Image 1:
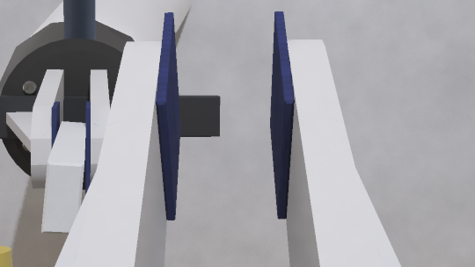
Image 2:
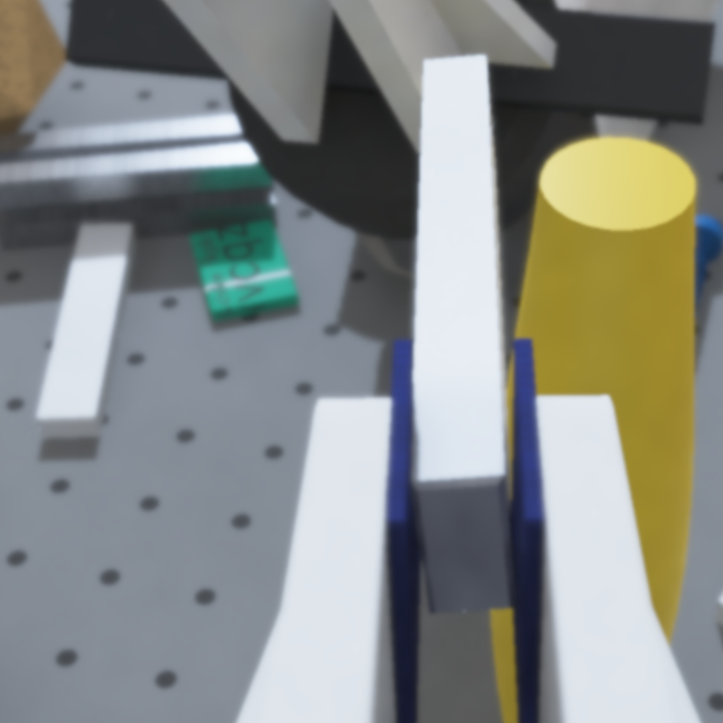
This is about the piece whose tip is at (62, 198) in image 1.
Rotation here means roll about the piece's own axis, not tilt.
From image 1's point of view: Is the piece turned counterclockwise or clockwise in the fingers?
clockwise
